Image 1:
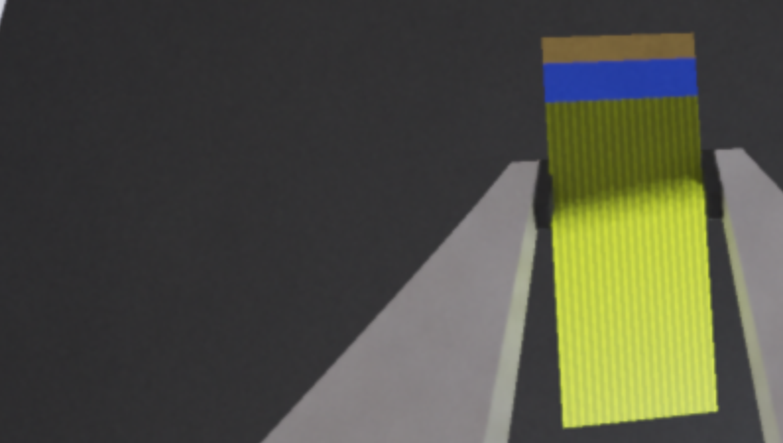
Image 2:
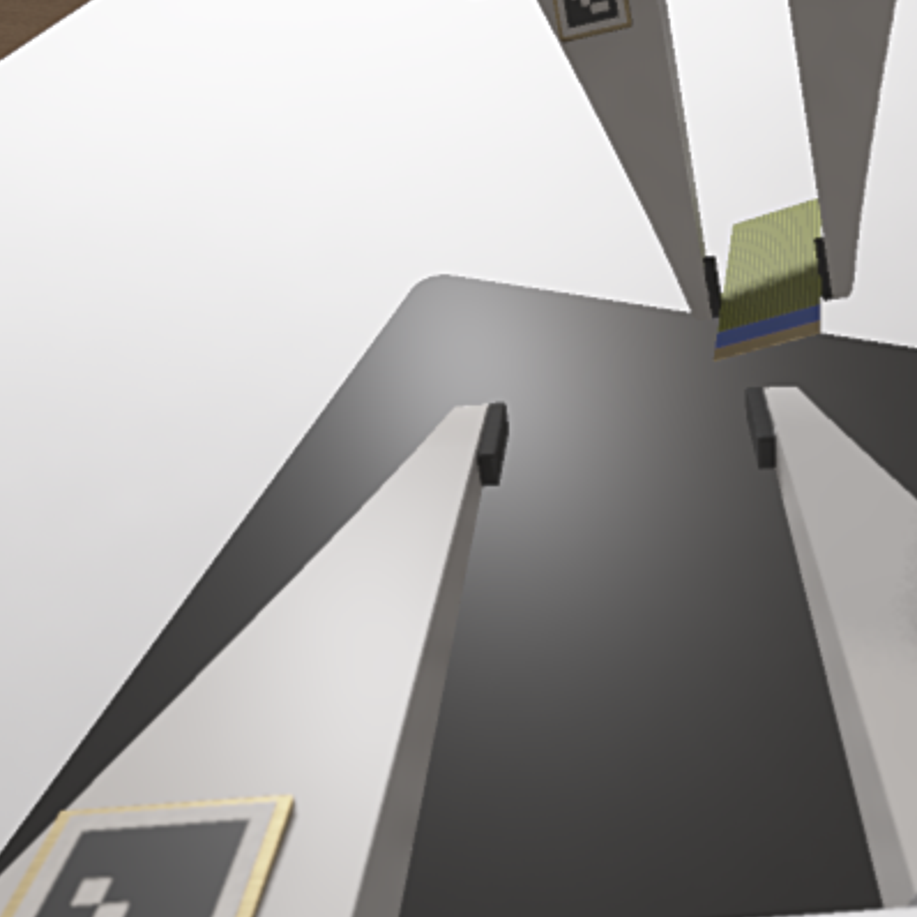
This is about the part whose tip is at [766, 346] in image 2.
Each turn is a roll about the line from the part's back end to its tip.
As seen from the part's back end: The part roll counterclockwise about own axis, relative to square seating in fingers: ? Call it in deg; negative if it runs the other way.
-8
